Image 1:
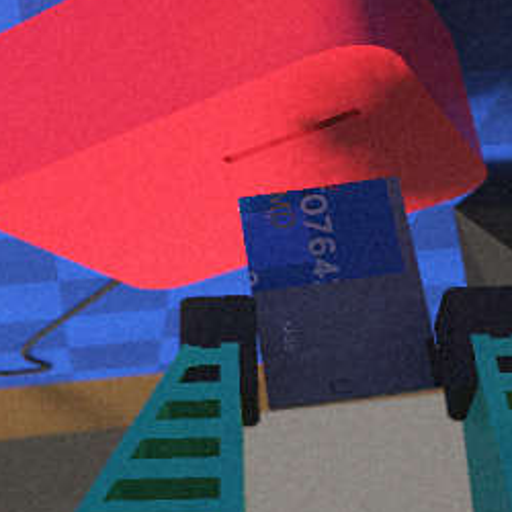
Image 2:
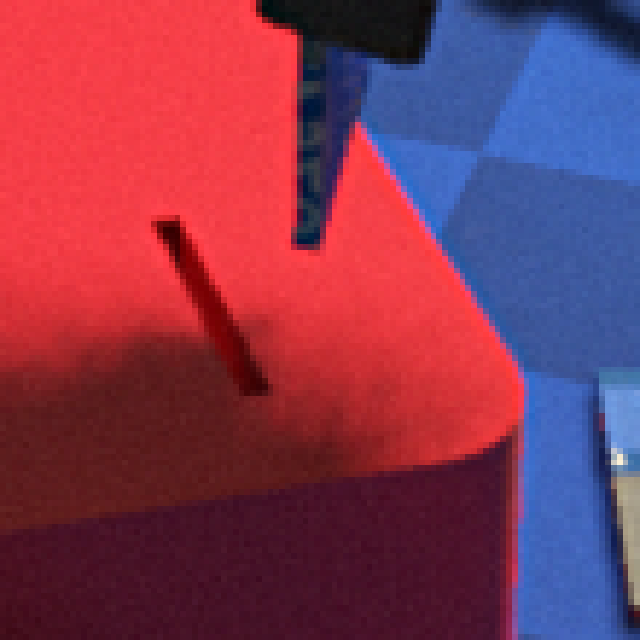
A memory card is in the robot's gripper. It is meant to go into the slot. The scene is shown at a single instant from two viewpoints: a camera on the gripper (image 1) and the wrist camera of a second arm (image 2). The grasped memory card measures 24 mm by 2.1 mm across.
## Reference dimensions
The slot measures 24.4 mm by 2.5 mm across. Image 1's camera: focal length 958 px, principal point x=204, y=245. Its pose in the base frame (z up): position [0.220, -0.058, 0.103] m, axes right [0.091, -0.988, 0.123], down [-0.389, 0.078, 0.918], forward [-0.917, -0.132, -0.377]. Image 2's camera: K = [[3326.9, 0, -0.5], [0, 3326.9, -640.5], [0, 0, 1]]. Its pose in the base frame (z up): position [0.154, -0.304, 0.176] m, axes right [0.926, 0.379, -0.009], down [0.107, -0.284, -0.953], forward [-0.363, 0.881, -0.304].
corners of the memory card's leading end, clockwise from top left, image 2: x=341, y=82, x=367, y=85, x=321, y=254, x=291, y=250
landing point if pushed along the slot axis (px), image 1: x=302, y=106
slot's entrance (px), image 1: x=290, y=137
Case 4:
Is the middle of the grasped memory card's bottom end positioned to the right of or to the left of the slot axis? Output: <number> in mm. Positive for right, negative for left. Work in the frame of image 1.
2.7
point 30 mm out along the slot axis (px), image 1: x=320, y=309
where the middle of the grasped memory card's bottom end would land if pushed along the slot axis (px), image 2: x=327, y=330
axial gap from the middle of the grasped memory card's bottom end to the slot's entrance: 14.3 mm
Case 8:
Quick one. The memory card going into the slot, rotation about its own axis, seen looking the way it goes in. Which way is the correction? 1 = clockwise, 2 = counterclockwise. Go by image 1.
2
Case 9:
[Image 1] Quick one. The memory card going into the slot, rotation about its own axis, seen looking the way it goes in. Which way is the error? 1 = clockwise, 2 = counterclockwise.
1
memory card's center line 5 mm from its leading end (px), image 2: x=333, y=105
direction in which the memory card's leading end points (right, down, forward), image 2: [0.01, 0.95, 0.30]
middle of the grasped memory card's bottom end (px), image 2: x=331, y=164
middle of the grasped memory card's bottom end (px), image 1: x=317, y=189
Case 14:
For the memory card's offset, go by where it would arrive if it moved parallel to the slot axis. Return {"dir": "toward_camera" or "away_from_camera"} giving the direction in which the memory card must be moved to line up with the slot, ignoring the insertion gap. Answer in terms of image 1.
{"dir": "away_from_camera"}
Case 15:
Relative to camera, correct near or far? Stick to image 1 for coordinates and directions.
Far
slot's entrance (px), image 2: x=208, y=302
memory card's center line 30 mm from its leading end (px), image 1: x=353, y=384
